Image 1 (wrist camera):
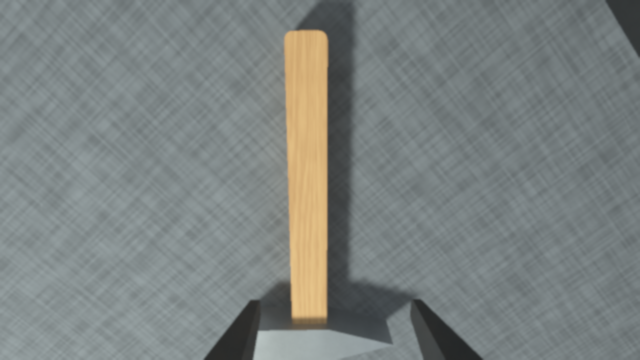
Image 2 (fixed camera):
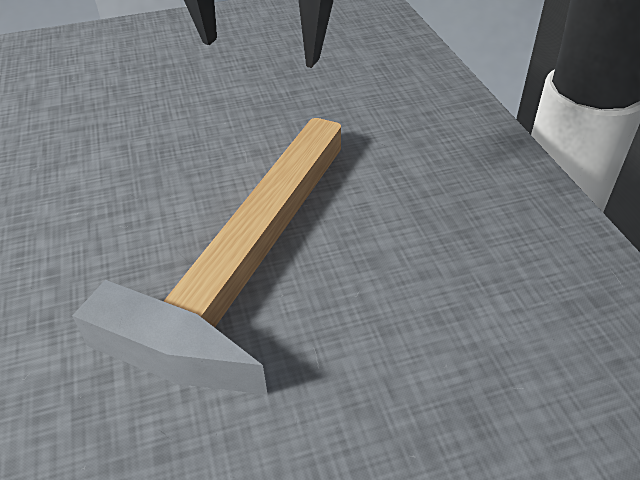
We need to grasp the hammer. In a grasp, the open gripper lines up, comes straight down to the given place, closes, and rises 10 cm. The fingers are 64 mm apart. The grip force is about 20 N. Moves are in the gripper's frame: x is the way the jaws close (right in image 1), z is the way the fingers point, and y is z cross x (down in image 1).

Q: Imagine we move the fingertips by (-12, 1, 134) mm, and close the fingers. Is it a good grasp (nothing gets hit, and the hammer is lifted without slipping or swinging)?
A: No.

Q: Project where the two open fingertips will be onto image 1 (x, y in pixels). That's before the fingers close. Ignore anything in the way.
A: (268, 200) and (351, 201)

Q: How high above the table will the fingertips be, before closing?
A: 15 mm

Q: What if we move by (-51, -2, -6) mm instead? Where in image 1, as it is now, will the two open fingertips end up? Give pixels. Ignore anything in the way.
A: (133, 310) and (291, 310)

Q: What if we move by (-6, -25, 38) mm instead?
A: (257, 218) and (384, 218)

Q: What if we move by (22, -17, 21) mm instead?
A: (313, 248) and (449, 248)

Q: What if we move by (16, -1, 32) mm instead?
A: (299, 267) and (425, 267)

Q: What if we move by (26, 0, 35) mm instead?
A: (319, 265) and (443, 265)

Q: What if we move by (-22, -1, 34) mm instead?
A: (226, 264) and (352, 264)
